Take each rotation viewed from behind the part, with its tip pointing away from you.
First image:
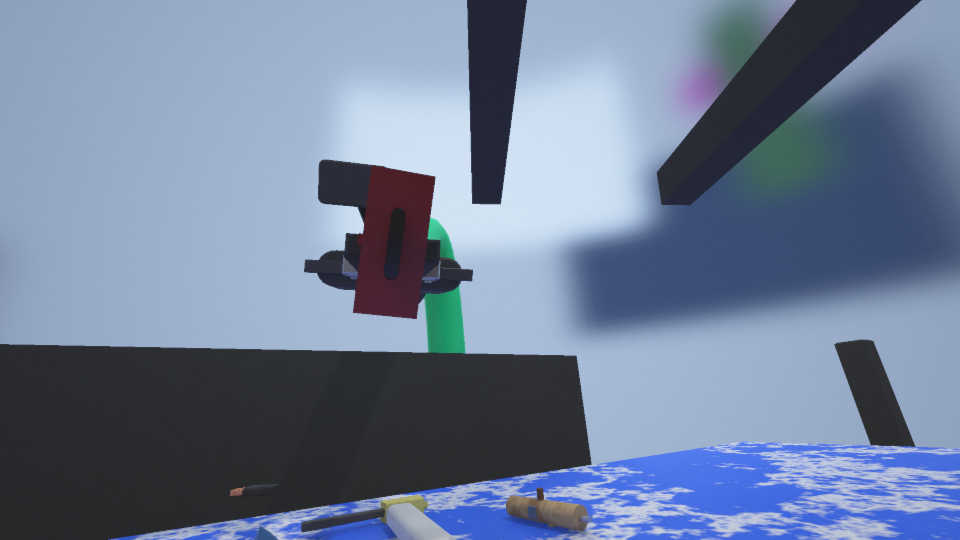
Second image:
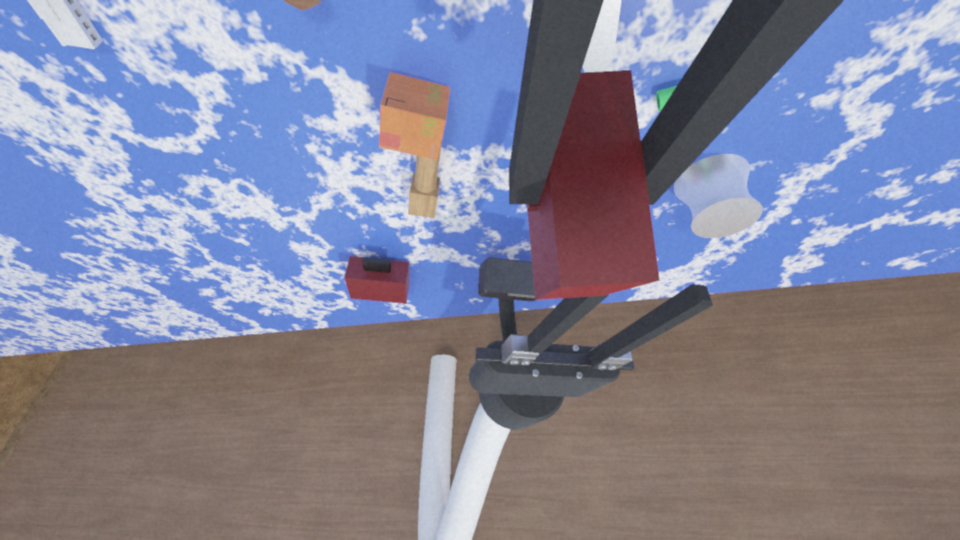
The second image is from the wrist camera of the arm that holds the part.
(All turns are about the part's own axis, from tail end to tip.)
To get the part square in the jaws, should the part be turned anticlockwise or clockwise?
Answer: clockwise
